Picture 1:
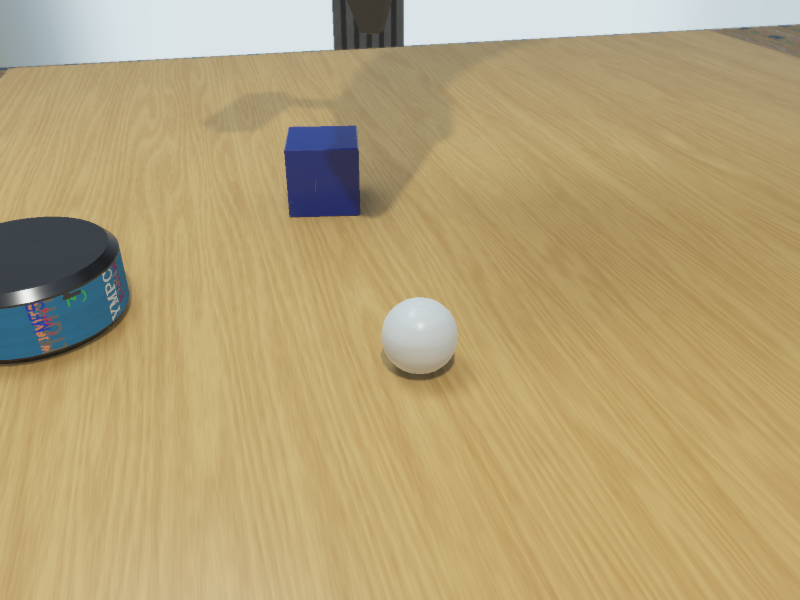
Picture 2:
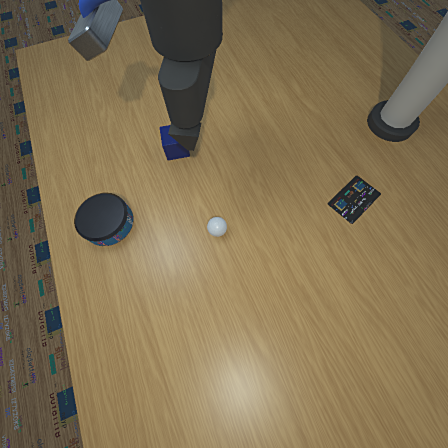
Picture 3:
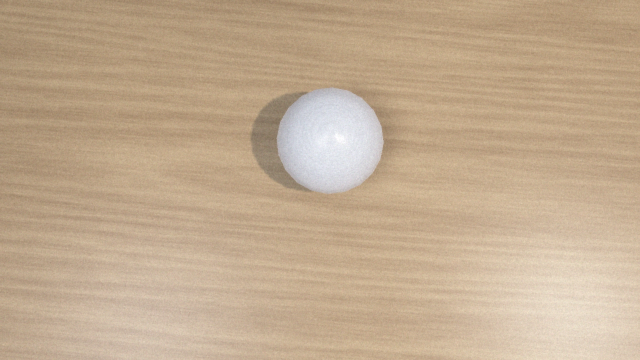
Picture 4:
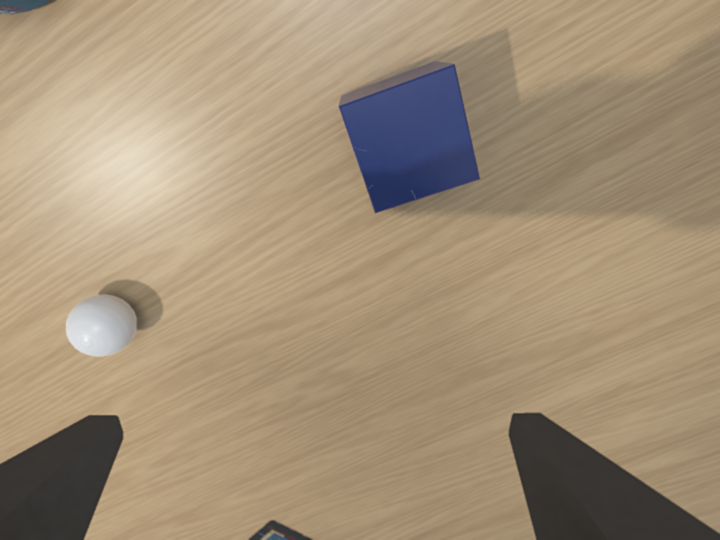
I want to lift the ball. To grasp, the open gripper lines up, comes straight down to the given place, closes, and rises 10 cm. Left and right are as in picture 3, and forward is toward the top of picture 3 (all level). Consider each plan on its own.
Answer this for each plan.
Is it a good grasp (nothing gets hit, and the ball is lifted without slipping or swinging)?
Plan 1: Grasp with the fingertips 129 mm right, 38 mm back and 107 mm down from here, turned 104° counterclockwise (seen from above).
Yes.
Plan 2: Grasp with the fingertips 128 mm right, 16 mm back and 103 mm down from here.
No.
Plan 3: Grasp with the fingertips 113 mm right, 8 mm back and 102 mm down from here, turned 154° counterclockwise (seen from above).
No.
